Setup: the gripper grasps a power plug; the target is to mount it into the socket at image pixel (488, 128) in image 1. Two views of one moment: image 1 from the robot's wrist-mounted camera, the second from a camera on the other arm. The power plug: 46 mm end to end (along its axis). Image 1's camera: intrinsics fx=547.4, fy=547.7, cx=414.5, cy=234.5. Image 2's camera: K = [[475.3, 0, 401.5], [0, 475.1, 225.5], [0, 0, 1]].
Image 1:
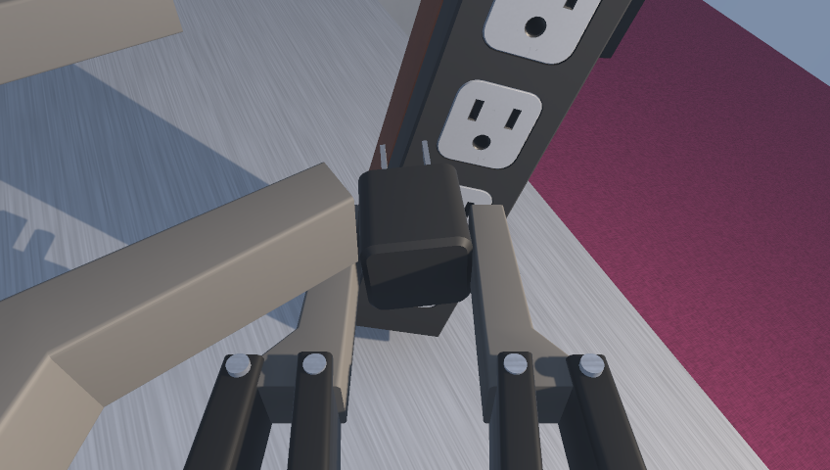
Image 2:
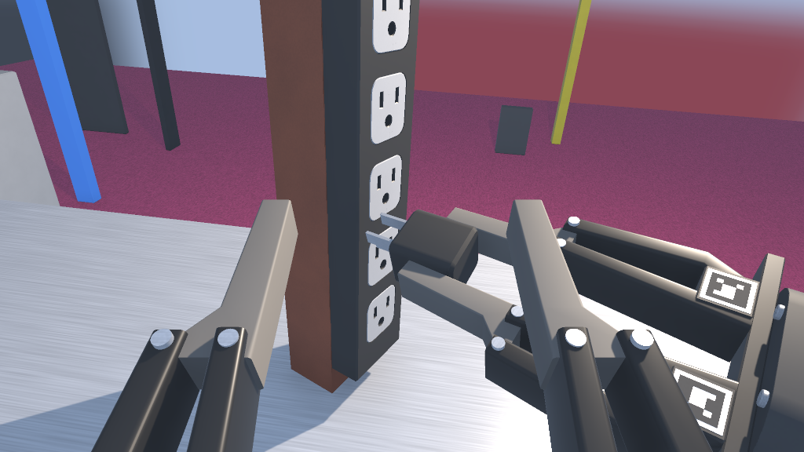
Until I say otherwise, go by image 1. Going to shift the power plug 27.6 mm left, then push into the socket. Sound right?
Not yet. That move goes the wrong way. Tilt the power plug's back end 2° left, pivoting on its tip. Turn it 20° clockwise, as seen from its back end. Move the power plug 27.6 mm right. Then guide it straight in.
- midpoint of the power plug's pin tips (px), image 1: [405, 163]
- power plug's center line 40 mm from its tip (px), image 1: [416, 260]
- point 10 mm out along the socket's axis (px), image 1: [492, 146]
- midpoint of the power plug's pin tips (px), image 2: [376, 234]
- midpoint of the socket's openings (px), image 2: [386, 188]
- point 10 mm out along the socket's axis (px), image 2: [402, 193]
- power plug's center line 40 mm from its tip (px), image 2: [452, 261]
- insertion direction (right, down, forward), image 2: [-0.84, -0.30, 0.46]
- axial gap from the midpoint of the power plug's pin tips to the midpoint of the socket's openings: 12.0 mm
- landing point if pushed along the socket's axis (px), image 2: [355, 226]
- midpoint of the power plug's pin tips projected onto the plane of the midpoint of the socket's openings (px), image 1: [404, 140]

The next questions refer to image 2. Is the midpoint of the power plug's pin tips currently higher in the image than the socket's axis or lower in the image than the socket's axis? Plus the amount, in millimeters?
lower, 23.1 mm

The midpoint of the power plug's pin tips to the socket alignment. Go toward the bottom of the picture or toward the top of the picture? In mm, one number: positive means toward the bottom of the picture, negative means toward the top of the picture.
-23.1
